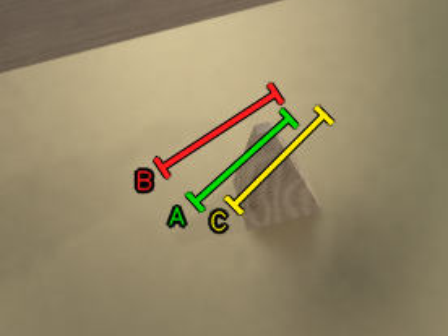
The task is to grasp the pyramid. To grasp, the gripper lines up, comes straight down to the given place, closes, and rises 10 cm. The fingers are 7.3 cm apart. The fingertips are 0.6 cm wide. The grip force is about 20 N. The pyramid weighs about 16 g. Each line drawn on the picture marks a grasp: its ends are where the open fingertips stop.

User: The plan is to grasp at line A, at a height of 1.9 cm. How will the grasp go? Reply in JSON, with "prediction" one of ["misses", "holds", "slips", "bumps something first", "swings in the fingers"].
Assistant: {"prediction": "slips"}
